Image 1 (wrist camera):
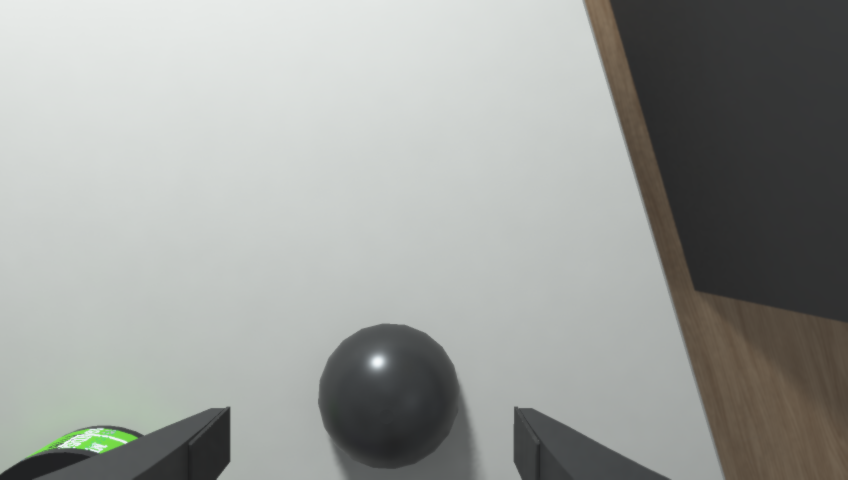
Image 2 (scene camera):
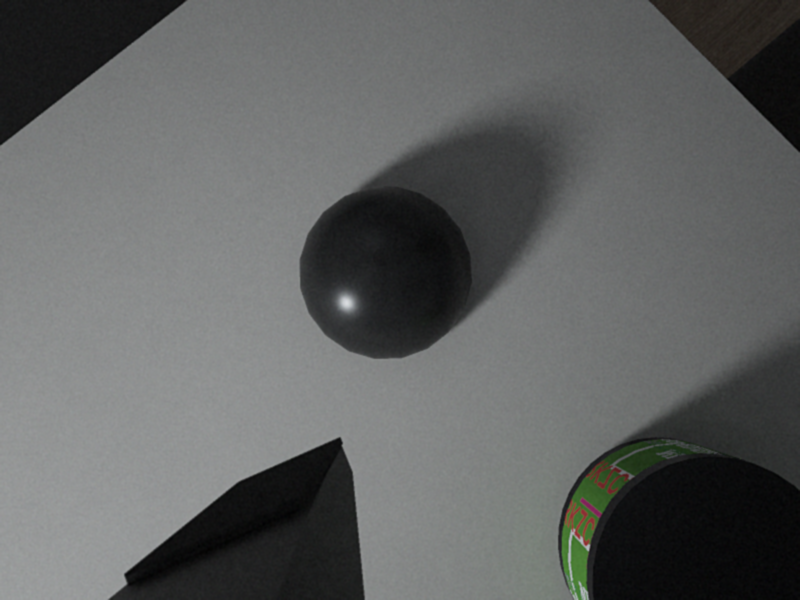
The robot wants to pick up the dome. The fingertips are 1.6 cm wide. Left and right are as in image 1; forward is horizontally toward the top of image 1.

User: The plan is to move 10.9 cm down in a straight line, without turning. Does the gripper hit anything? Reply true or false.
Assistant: false
